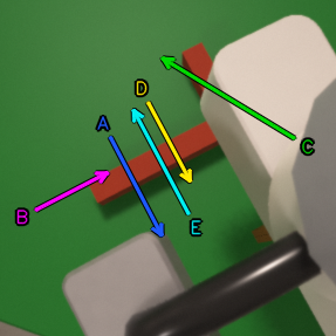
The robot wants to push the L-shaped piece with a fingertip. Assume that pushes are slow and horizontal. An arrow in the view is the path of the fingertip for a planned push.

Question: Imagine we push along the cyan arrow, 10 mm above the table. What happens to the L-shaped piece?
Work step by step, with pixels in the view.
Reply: The push goes from [188, 213] to [133, 110].
In the view, it goes mostly up.
The center of mass is at [180, 133].
The push's line passes left of the center of mass.
Pushing up, left of the center of mass, turns it clockwise.
Answer: It slides, and turns clockwise by about 45° (seen from above).
